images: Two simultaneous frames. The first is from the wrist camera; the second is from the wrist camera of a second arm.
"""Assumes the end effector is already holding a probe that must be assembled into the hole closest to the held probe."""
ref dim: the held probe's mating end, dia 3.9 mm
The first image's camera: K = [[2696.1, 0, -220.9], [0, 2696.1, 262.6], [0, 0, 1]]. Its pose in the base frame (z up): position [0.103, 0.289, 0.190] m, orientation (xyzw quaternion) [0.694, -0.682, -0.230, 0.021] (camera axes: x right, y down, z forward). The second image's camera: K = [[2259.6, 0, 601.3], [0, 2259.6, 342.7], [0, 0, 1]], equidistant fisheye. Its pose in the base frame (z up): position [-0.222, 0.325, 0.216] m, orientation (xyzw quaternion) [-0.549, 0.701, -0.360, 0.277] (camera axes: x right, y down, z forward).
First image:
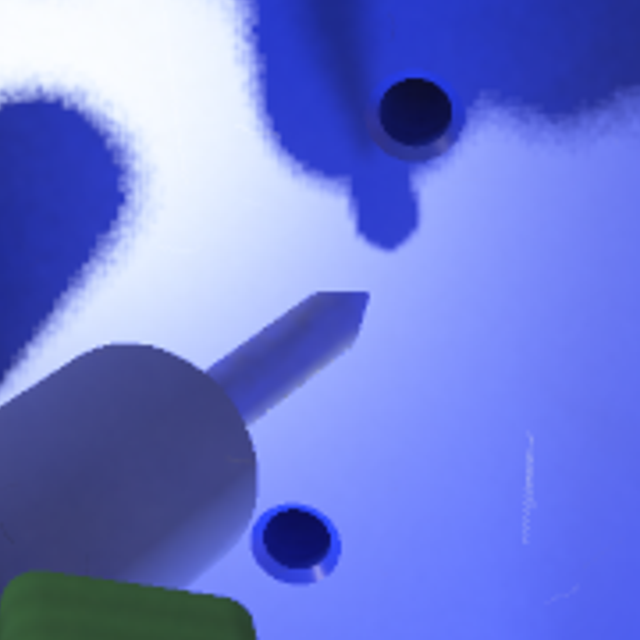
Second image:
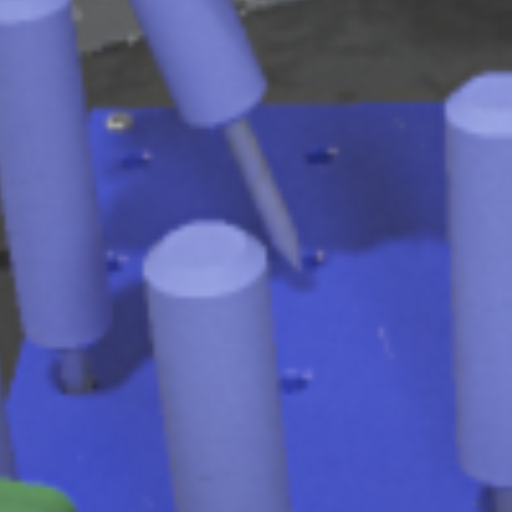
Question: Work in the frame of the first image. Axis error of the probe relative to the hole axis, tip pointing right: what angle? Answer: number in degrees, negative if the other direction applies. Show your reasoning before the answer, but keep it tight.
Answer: Tip at (365, 295)
30 mm back along its center line: (142, 461)
If it were straight, that would be at (306, 510)
The difference has a component of 172.0 px left
At about 20.29 px/mm, that's 172.0 / 20.29 = 8.5 mm
Its rear end leans asin(8.5 / 30) = 16° that way, so its tip points right
So: 16
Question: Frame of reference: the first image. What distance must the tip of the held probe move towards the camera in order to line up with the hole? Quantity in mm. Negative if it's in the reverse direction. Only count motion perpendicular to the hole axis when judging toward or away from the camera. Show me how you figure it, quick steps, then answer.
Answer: The first image: tip at (365, 295), hole at (414, 116)
The second image: tip at (299, 270), hole at (305, 259)
Let g be the gap along the axis, d the offset away from the first image's camera, and s the offset to the right in the first image
s ≈ 0.0 mm
In the first image it looks 11.0 mm out along the axis: 0.3 g + 0.95 d = 11.0
In the second image it looks -1.6 mm out along the axis: 0.83 g - 0.55 d - 0.06 s = -1.6
Solving: g = 4.8 mm, d = 10.1 mm
So: 10.1
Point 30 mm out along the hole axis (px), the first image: (365, 294)
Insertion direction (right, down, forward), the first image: [0.29, -0.34, 0.89]
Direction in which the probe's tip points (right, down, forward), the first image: [0.55, -0.27, 0.79]
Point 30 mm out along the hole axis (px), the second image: (292, 80)
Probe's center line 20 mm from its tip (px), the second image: (248, 157)
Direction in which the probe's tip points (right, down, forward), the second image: [0.27, 0.76, 0.59]
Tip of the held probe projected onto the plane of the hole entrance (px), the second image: (301, 298)
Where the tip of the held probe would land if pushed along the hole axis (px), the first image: (372, 268)
